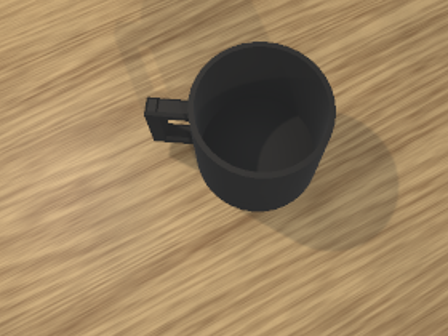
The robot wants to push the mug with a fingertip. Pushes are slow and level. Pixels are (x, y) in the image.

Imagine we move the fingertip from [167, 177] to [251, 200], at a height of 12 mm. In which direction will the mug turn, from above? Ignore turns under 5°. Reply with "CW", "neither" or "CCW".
CCW

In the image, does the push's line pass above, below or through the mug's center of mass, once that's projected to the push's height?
Below it
